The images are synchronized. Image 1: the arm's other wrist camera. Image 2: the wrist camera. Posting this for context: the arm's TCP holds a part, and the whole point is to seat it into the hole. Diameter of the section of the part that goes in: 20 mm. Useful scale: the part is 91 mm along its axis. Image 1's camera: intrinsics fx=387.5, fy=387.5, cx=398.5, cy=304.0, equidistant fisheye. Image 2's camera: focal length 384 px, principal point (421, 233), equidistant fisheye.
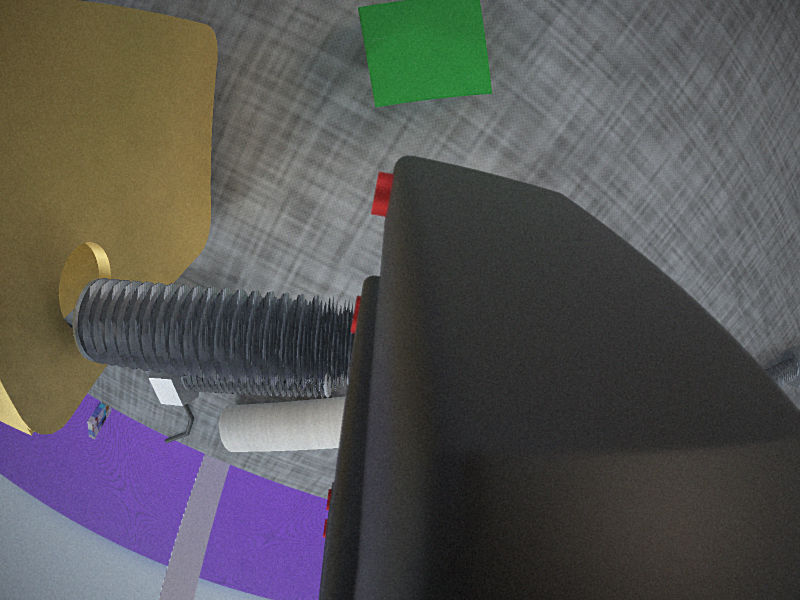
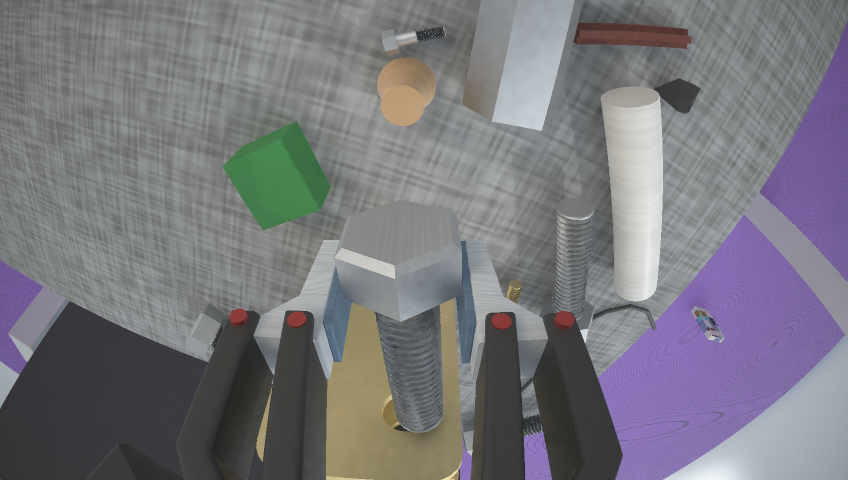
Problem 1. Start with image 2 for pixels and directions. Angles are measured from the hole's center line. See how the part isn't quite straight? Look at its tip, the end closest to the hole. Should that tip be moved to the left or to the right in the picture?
Left
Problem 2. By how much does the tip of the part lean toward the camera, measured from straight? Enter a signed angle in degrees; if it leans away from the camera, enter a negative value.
3°
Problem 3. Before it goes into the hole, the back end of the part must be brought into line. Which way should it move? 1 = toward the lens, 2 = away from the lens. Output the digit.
1
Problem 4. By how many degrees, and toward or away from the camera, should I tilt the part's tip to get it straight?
3 degrees, away from the camera.
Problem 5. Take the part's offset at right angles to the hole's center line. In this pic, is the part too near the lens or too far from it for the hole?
Too near
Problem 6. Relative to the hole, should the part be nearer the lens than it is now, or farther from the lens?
Farther
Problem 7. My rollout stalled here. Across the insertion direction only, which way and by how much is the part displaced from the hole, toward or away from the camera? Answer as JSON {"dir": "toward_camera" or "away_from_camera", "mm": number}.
{"dir": "toward_camera", "mm": 4}
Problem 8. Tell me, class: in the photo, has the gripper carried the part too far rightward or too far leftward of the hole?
It has carried it too far rightward.
